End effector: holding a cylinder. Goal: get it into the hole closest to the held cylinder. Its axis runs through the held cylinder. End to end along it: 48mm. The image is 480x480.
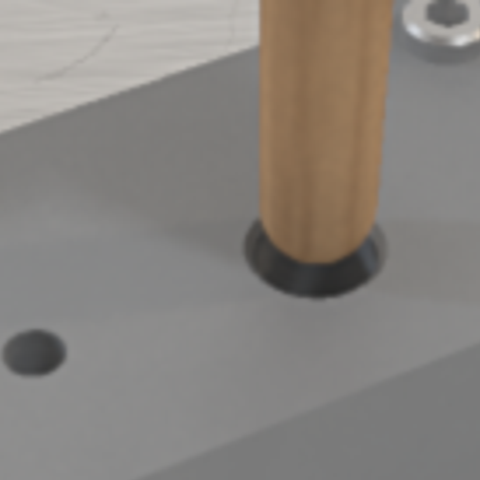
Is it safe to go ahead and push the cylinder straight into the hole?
Yes. It's lined up and straight, so push it straight in.

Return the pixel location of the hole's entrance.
(315,248)

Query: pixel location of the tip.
(316,247)

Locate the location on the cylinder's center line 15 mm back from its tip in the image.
(324,39)

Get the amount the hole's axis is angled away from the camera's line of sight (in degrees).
49°

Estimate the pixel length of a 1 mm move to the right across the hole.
15.4

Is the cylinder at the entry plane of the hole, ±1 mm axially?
Yes

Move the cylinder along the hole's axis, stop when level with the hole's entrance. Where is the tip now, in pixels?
(316,249)
